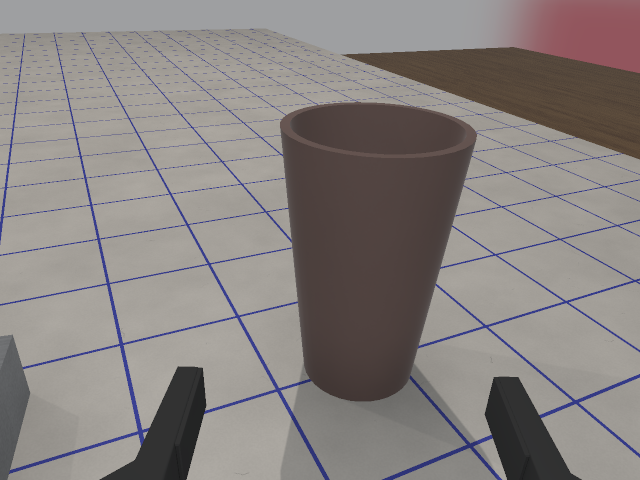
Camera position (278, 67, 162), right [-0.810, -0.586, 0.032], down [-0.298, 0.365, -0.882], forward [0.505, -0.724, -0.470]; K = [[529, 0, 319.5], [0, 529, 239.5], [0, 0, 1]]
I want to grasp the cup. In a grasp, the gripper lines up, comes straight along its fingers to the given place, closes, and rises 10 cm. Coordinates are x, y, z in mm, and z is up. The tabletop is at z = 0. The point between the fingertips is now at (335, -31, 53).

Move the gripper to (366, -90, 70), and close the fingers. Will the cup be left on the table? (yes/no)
no

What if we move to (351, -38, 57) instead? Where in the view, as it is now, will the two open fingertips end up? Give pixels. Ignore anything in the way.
(184, 344) and (449, 352)

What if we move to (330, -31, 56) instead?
(218, 389) and (509, 398)

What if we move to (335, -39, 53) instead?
(225, 370) and (498, 379)

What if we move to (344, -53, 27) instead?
(240, 397) and (474, 404)
